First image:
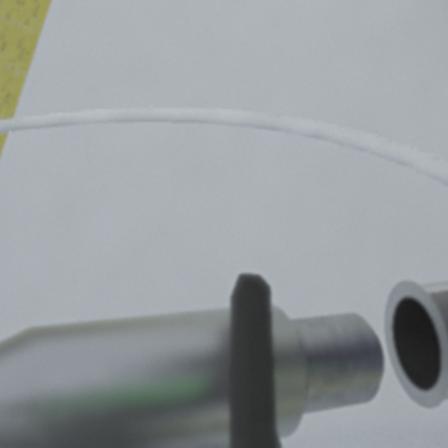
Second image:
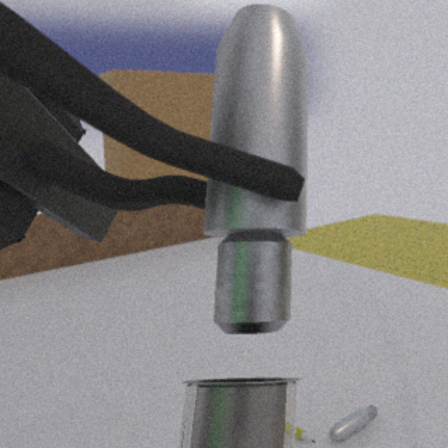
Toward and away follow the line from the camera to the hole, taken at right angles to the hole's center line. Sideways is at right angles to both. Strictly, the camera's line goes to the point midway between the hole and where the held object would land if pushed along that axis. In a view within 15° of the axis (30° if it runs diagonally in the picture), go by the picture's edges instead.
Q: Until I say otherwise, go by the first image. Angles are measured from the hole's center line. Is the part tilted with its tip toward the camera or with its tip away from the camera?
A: It's tilted 6.8° with its tip away from the camera.
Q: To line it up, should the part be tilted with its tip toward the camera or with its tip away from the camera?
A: Tilt it 6.8° with its tip toward the camera.
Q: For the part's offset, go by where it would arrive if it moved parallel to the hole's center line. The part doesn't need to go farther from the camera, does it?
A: No, it doesn't.
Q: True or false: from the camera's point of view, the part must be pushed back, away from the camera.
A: False
